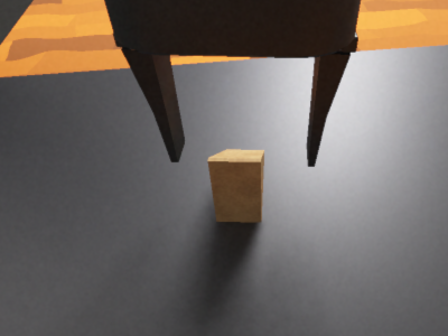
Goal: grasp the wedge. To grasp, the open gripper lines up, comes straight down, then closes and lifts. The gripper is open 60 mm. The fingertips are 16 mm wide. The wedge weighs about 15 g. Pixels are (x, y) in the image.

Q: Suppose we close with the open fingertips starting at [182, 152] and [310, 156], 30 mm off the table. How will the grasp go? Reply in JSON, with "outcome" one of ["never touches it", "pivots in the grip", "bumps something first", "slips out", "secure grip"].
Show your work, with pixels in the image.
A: Way in: clear.
The fingers overlap it by 6 mm from their tips.
Width at the pads: 22 mm
Once gripped, the pads press on it head-on.
Weight: about 15 g
Center of mass: [240, 175], 6 mm horizontally from the middle of where it's gripped
The pads can hold that.
Answer: {"outcome": "secure grip"}
